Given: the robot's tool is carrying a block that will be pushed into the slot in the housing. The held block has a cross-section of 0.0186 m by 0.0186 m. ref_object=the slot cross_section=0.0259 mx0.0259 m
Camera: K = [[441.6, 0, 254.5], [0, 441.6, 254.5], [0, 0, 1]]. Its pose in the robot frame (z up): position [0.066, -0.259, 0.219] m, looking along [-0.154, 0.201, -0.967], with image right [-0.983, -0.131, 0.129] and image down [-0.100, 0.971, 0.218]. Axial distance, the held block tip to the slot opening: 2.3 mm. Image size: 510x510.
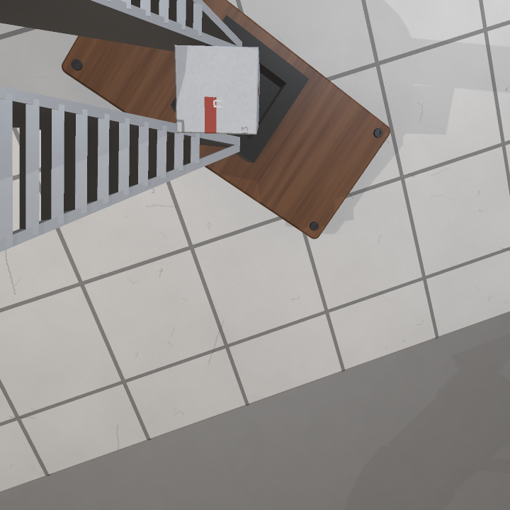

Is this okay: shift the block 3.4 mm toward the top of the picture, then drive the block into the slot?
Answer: No. Swing the block's back end 8.3 degrees to the right and 5.1 degrees toward the top of the picture, pivoting on its bottom. Turn it 32.9 degrees clockwise, as seen from its back end. Then make that move, and guide it straight in.
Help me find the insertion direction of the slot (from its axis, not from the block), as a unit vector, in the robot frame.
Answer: [0.00, 0.00, -1.00]
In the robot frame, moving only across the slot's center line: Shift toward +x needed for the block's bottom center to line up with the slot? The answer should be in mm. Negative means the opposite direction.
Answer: -2.0
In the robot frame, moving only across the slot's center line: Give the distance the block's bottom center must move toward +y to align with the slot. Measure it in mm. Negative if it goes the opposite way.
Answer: -3.7
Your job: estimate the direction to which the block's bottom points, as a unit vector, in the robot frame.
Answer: [-0.13, -0.11, -0.99]
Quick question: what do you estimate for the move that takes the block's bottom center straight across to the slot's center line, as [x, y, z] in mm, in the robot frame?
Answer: [-2.0, -3.7, 0.0]
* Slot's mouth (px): [240, 91]
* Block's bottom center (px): [235, 100]
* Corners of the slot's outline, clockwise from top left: [231, 41], [286, 83], [249, 139], [194, 100]
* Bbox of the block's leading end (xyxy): [210, 73, 259, 126]
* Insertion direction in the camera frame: [-0.13, -0.22, 0.97]
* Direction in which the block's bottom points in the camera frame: [0.01, -0.31, 0.95]
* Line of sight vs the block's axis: 3.6 degrees
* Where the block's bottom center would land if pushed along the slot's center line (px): [234, 100]
